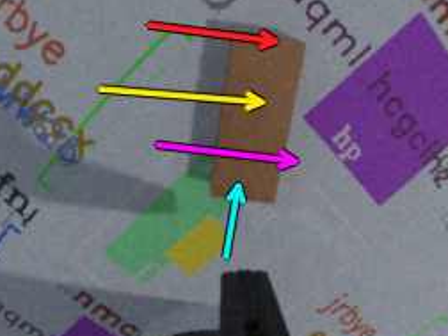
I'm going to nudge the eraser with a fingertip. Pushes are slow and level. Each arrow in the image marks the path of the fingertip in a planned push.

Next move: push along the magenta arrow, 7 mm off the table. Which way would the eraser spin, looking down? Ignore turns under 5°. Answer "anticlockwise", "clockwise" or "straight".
anticlockwise
